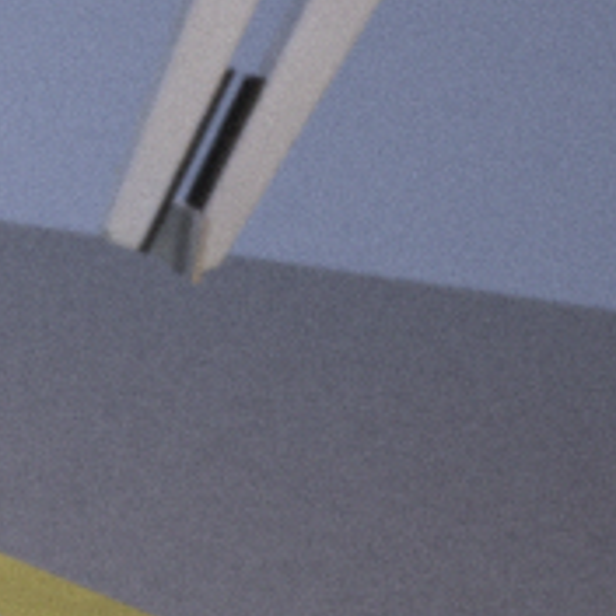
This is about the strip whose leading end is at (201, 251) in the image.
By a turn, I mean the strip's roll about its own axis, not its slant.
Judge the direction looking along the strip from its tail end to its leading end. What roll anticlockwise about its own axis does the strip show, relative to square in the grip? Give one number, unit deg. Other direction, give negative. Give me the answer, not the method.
-16.7
